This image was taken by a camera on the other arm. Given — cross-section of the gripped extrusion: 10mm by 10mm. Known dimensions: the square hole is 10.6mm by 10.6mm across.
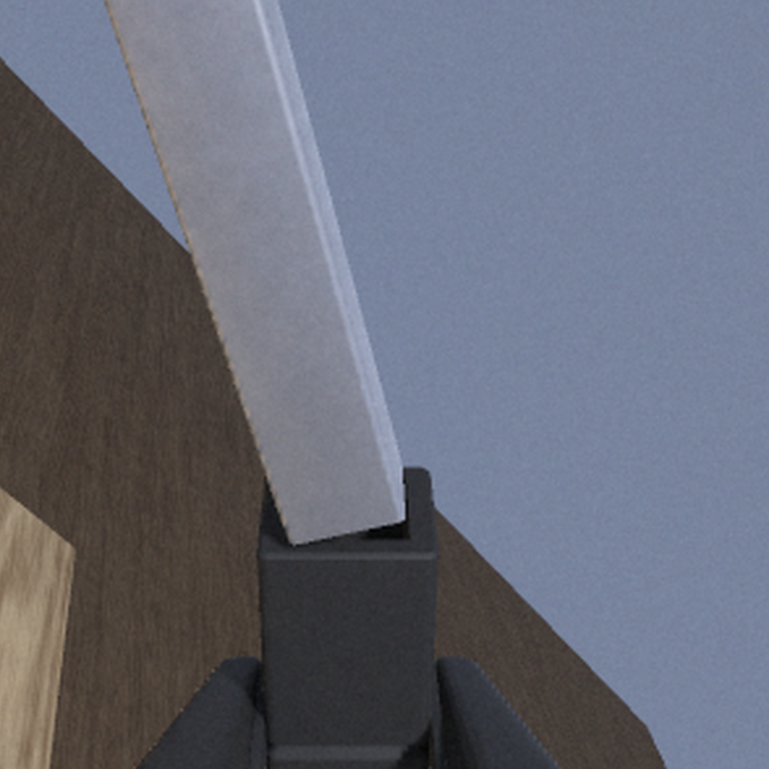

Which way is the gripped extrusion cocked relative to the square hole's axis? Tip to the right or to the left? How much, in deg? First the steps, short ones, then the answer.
Tip at (346, 501)
30 mm back along its center line: (242, 158)
If it were straight, that would be at (346, 144)
The difference has a component of 103.8 px to the left
At about 13.89 px/mm, that's 103.8 / 13.89 = 7.5 mm
Its back end leans asin(7.5 / 30) = 14° that way, so its tip points to the right
So: 14° right

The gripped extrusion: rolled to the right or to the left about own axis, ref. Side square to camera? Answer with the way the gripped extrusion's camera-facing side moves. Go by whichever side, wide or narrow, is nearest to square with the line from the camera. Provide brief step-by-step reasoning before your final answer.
Across its tip, its midline runs from (290, 513) to (403, 489)
Square to the camera, that would run from (290, 518) to (402, 484)
So it's rolled about 9° to the left
So: left

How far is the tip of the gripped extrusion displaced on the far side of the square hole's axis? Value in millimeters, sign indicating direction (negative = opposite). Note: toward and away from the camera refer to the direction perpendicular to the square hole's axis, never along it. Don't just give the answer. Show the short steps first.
Tip at (346, 501), square hole at (347, 507)
Gap along the axis ≈ 2.2 mm
Pushed straight in, it lands at (346, 523)
Its miss has a component of 16.1 px nearer to the camera
Scale that way ≈ 6.06 px/mm
Offset = 16.1 / 6.06 = 2.7 mm
So: -2.7

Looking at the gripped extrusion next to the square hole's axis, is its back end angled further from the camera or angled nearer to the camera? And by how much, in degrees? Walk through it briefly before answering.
If it were straight, the gripped extrusion would be seen about 59° from end-on
It's seen about 59° from end-on
Its back end leans 59 - 59 = 0°
So: 0°
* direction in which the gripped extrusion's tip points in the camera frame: [0.25, 0.79, 0.56]
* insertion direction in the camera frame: [0.00, 0.83, 0.56]
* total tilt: 14°
